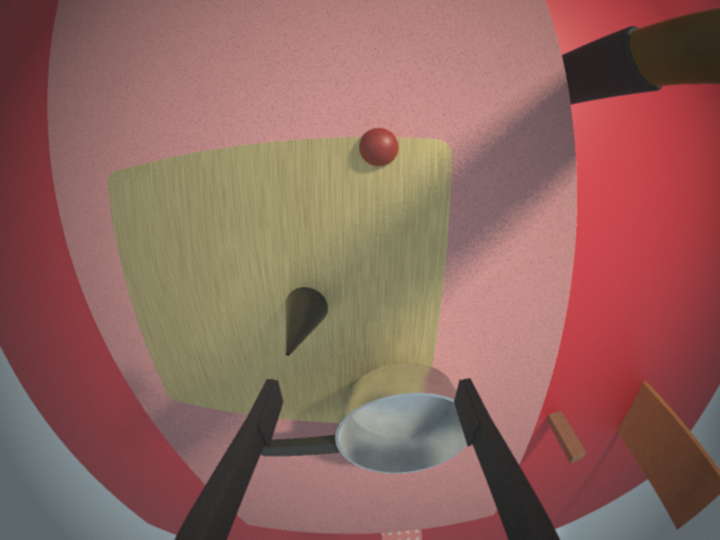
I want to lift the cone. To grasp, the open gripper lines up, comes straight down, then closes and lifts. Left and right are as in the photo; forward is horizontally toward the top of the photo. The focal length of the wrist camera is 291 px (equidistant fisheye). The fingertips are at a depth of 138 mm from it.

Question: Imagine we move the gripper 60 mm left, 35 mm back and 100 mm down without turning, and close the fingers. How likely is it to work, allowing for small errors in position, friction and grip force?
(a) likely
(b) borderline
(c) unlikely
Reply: a
